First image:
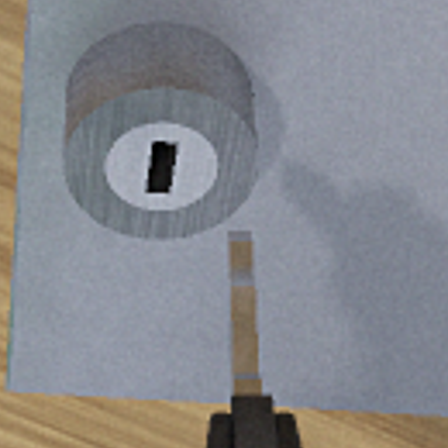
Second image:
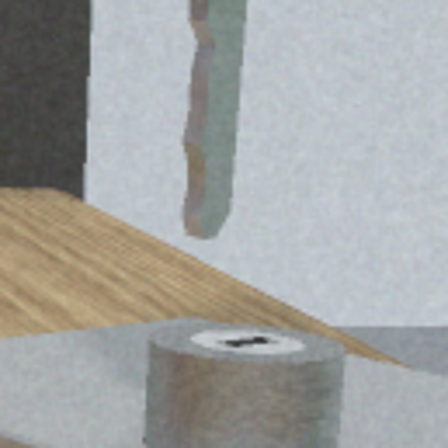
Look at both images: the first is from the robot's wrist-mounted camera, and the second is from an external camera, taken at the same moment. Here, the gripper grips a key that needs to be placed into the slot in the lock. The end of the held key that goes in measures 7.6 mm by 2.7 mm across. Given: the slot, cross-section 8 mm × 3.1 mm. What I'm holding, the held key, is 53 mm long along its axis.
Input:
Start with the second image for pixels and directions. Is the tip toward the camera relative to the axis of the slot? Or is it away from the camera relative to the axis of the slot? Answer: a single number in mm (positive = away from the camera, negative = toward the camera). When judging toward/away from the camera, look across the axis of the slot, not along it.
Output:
6.1

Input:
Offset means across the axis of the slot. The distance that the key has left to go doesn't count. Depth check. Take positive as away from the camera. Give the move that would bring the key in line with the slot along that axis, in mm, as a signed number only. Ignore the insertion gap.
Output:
-6.1

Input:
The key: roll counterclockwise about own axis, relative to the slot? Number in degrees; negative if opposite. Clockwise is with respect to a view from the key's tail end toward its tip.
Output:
7

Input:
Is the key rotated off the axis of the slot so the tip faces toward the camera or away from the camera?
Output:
away

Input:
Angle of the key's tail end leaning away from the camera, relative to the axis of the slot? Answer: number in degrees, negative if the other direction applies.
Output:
-2
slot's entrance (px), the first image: (161, 167)
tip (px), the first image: (239, 238)
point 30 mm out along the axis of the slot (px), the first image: (169, 350)
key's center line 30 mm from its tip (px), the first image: (247, 435)
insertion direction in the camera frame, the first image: [-0.03, -0.76, 0.65]
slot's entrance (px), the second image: (247, 342)
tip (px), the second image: (200, 236)
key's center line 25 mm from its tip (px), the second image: (216, 26)
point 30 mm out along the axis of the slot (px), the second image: (263, 88)
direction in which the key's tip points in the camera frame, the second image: [-0.11, 0.96, 0.27]
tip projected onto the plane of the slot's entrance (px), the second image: (195, 329)
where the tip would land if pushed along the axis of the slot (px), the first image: (233, 173)
